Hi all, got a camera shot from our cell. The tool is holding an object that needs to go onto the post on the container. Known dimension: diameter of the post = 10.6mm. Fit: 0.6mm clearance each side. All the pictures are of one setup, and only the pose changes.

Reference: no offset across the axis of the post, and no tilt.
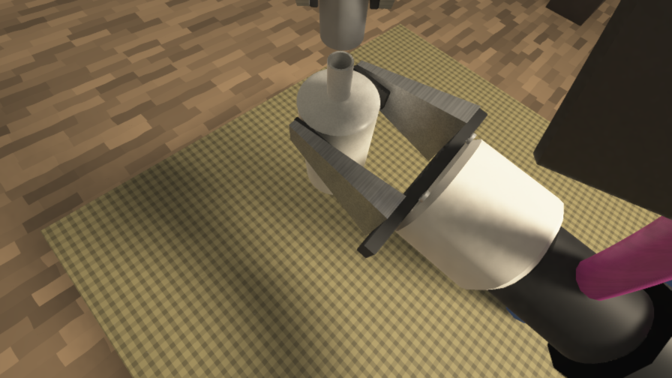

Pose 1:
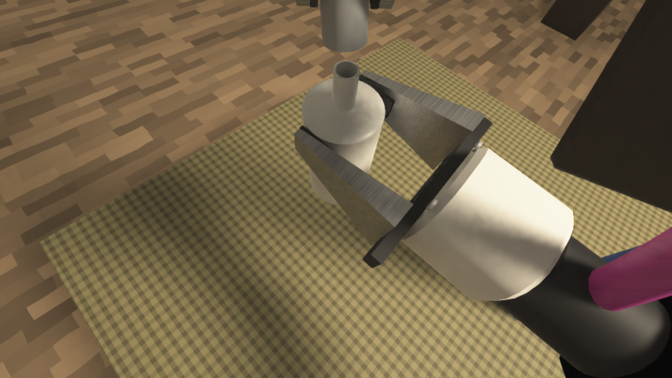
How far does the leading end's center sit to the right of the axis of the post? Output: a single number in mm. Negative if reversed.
-1.3
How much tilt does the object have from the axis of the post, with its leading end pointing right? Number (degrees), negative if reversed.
4
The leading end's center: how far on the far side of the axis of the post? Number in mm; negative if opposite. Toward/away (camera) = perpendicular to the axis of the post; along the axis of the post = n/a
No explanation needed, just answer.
-2.0
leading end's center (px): (344, 41)
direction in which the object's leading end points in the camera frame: [0.03, 0.63, 0.78]

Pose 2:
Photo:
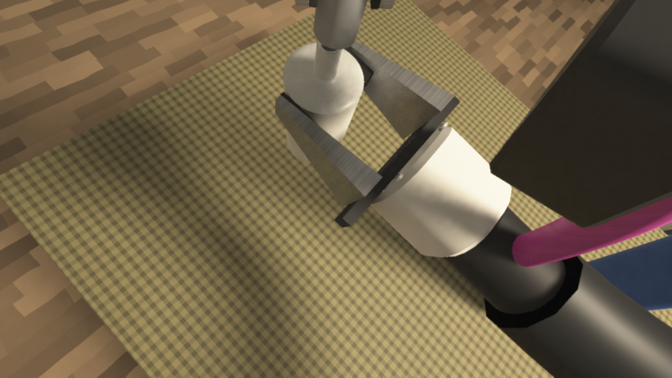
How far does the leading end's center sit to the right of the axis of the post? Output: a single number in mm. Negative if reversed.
1.2
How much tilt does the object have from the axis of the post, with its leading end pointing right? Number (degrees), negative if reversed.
-1
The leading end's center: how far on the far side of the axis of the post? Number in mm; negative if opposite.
-6.2
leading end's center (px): (335, 32)
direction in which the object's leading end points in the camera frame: [-0.17, 0.29, 0.94]

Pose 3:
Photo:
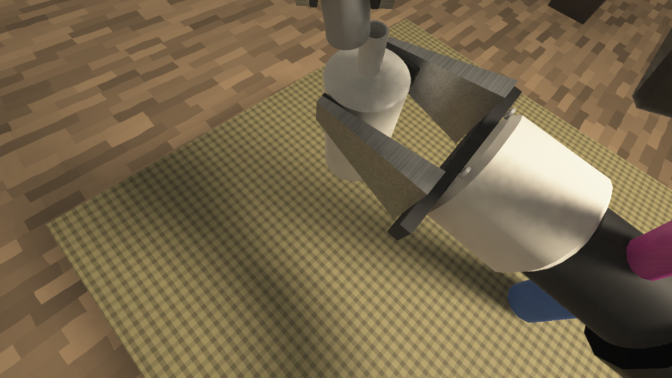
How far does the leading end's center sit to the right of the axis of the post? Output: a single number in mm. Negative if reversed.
-9.6
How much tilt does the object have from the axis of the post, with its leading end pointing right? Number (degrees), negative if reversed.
7
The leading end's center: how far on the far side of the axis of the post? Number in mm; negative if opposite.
-6.9
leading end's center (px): (347, 34)
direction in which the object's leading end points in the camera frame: [0.09, 0.35, 0.93]

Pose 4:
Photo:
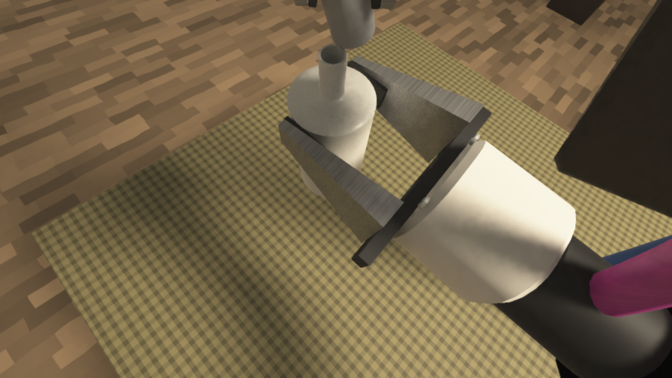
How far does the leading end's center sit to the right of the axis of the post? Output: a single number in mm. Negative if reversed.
6.7
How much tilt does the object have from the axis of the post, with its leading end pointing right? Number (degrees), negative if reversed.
13
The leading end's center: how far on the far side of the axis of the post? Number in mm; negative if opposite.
6.8
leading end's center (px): (353, 31)
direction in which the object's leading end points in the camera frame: [0.21, 0.27, 0.94]

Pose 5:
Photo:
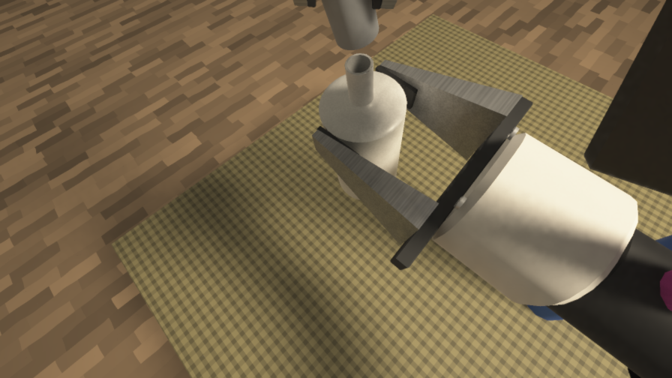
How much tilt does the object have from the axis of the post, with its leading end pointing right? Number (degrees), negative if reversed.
9
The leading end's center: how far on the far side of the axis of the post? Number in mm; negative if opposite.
5.5
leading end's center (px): (357, 33)
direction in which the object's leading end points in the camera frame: [0.29, 0.37, 0.88]

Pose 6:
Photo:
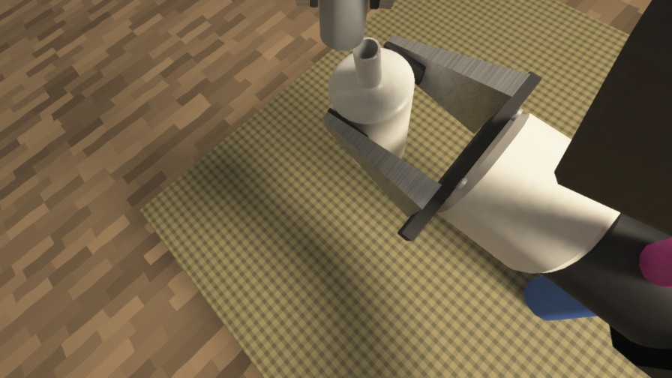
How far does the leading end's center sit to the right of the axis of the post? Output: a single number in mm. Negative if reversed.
-7.9
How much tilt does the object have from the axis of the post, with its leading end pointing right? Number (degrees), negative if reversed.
-13
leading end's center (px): (341, 34)
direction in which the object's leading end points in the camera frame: [-0.03, 0.37, 0.93]

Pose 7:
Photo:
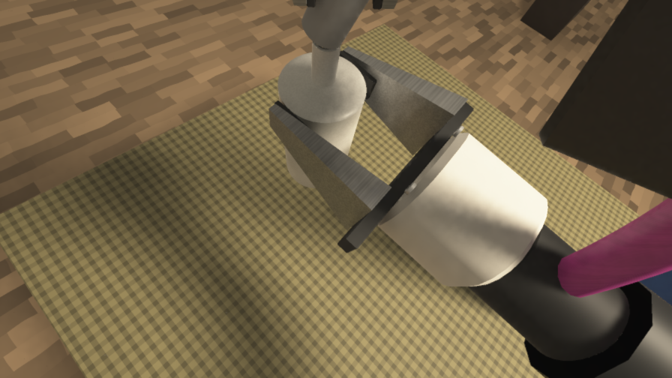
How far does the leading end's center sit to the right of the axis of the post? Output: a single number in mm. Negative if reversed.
-1.9
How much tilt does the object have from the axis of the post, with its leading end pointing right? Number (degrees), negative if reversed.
-21
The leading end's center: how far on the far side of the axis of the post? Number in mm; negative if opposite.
-1.2
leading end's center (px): (322, 31)
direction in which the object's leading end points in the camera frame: [-0.46, 0.34, 0.82]
